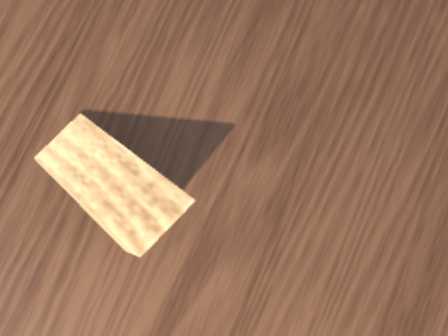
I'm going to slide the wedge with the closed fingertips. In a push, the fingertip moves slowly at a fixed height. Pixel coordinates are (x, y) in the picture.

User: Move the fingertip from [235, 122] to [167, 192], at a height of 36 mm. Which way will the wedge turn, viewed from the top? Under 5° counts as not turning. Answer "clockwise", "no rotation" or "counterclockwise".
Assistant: clockwise
